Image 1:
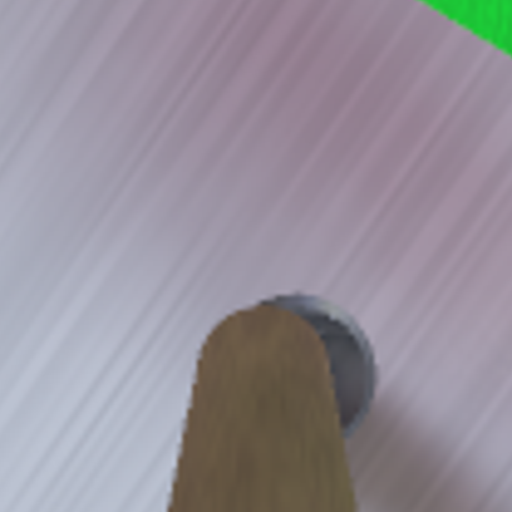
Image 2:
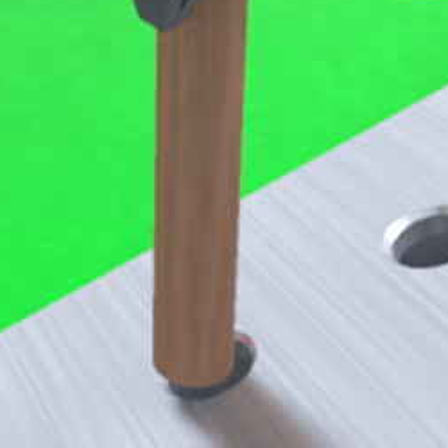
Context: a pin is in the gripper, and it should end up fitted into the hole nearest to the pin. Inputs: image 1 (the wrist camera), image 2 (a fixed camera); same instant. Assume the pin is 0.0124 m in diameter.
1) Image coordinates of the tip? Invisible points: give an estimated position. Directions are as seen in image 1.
(263, 370)
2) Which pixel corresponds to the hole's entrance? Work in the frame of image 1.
(292, 377)
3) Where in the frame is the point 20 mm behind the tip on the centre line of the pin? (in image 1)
(262, 416)
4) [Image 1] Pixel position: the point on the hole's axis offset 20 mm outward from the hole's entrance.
(241, 352)
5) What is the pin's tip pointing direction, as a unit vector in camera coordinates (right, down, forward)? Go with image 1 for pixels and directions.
[0.06, -0.22, 0.97]
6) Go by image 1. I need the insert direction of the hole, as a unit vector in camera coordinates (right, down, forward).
[0.29, 0.08, 0.95]
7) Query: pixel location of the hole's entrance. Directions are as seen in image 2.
(207, 363)
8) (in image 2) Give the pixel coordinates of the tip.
(192, 361)
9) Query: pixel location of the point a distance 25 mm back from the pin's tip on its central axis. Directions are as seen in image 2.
(196, 221)
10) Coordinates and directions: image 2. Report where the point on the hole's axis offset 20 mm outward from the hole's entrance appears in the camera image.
(160, 262)
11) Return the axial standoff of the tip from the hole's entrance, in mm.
2
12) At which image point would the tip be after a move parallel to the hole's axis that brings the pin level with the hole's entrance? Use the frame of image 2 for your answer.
(198, 373)
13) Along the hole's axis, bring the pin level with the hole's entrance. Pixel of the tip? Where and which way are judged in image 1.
(268, 373)
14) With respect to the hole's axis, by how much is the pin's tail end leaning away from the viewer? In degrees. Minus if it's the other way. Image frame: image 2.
-3.7
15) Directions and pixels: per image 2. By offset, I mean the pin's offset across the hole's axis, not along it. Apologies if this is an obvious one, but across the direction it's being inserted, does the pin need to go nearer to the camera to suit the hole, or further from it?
further
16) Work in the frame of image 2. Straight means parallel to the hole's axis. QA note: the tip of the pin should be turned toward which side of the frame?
Right
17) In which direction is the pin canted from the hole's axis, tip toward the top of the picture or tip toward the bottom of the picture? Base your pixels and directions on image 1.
up
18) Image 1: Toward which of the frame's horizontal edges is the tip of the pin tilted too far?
Toward the top edge
